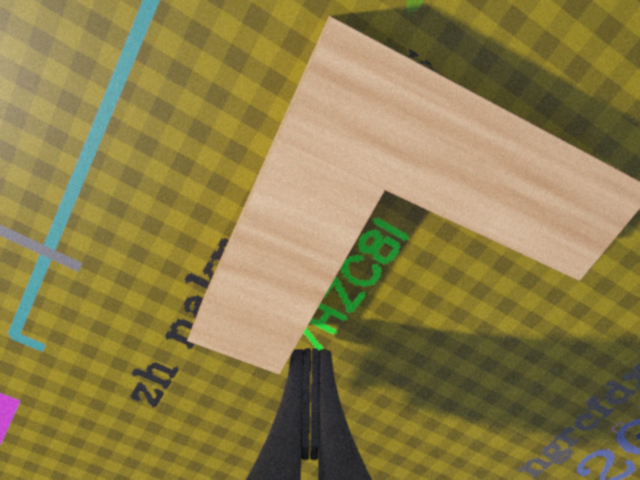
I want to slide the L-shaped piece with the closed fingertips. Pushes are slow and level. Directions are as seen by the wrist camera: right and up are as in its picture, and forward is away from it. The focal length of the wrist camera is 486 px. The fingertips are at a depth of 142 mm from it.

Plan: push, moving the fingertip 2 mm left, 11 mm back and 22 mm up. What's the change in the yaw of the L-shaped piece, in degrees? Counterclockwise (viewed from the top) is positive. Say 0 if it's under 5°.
-10

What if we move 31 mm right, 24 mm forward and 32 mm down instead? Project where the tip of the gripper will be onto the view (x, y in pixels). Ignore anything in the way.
(404, 432)
